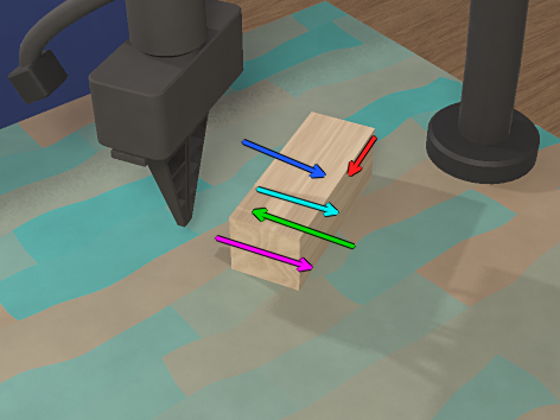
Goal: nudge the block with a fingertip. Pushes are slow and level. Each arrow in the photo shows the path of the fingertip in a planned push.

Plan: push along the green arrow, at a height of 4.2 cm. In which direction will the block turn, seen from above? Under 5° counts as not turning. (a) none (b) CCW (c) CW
c
